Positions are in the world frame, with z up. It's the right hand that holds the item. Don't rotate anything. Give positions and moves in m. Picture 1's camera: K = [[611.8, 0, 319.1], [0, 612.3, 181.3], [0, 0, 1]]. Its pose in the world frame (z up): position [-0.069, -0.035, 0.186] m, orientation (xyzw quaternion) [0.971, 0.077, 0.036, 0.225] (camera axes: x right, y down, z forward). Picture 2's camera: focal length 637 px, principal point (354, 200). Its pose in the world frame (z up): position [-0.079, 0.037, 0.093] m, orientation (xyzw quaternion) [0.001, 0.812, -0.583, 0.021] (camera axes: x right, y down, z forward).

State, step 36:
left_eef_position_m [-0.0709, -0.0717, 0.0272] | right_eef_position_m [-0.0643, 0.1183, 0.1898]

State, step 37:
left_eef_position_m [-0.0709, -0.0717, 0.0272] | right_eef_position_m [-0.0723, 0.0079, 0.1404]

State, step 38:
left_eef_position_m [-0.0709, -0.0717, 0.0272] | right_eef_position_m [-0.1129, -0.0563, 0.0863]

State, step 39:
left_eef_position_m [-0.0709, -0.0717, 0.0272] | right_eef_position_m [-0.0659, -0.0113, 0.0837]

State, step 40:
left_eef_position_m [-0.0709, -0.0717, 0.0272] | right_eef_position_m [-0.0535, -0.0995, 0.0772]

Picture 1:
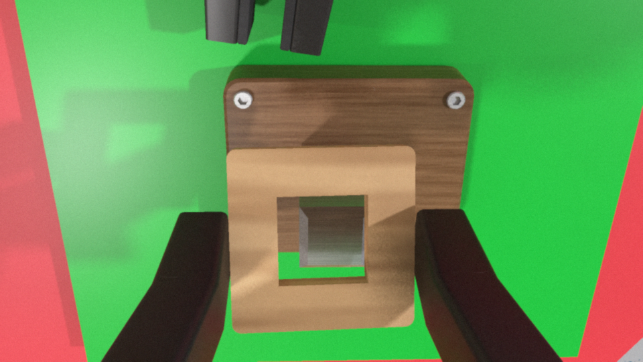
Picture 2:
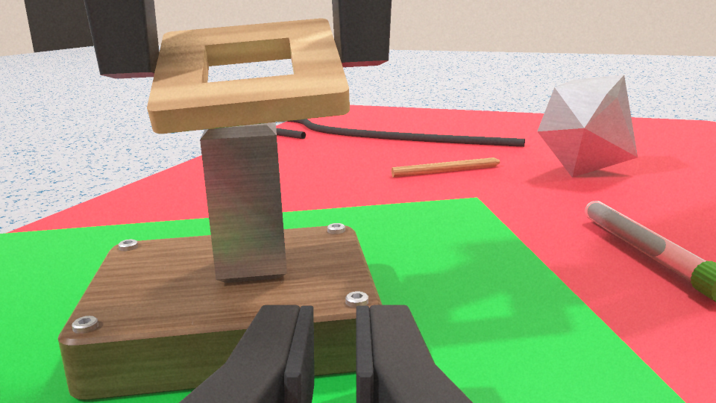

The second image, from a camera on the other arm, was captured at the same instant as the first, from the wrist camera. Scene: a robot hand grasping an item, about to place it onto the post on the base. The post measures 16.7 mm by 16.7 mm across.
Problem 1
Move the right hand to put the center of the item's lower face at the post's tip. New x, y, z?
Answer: [-0.0485, -0.1068, 0.0671]

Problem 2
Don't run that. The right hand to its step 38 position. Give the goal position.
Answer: [-0.1129, -0.0563, 0.0863]
